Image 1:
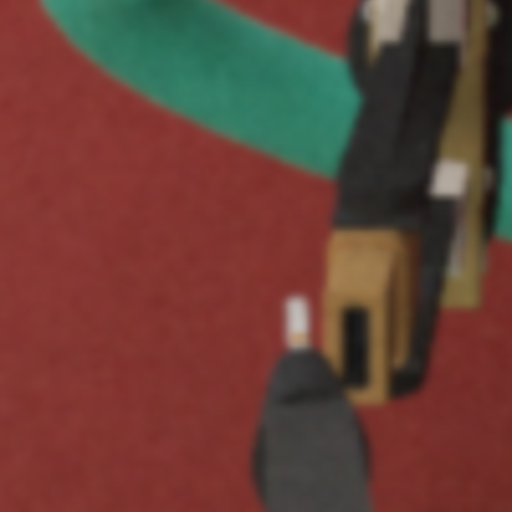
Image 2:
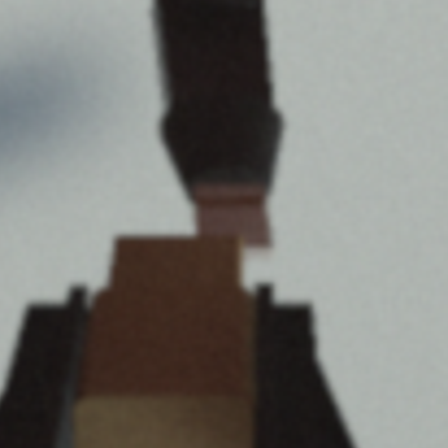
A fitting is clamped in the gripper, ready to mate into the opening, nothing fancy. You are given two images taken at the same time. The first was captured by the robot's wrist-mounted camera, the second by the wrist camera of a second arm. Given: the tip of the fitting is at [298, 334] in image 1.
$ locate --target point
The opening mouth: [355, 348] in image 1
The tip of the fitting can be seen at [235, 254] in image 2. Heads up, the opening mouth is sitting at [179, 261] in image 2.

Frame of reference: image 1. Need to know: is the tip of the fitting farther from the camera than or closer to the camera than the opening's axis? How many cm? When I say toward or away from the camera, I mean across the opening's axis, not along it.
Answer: Closer, 0.55 cm
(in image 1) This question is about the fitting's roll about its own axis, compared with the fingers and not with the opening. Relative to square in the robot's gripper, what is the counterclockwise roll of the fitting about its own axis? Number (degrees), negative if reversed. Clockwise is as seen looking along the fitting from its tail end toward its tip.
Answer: 0
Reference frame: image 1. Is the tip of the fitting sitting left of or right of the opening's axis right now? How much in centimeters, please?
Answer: Left, 0.79 cm
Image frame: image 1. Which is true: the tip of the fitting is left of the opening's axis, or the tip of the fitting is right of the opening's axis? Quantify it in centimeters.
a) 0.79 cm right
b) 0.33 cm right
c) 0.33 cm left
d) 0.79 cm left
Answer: d
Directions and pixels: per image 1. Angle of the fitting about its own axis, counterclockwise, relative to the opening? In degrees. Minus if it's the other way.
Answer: 2
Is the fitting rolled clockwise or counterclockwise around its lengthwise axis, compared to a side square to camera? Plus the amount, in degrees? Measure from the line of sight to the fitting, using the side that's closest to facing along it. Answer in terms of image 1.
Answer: Clockwise, 2°
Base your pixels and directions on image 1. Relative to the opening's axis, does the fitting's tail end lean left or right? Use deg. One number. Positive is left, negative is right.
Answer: -12
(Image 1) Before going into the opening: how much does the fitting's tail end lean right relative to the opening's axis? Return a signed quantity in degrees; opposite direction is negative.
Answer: 12
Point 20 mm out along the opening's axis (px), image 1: [336, 418]
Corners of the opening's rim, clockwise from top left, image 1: [342, 306], [368, 308], [368, 389], [342, 388]
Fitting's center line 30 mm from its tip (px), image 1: [311, 469]
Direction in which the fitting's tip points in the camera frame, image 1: [-0.11, -0.34, 0.93]
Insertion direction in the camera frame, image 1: [0.09, -0.26, 0.96]
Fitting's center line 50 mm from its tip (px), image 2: [212, 51]
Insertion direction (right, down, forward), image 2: [0.01, 0.26, -0.97]
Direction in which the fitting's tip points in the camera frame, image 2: [0.09, 0.44, -0.89]
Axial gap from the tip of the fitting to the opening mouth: 1.19 cm
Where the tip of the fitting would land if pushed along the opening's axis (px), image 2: [235, 301]
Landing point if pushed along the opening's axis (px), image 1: [311, 296]
